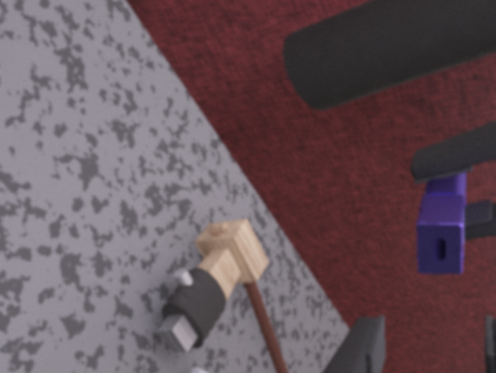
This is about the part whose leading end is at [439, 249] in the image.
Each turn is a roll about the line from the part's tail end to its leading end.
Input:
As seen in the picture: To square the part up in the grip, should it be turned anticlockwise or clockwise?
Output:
anticlockwise
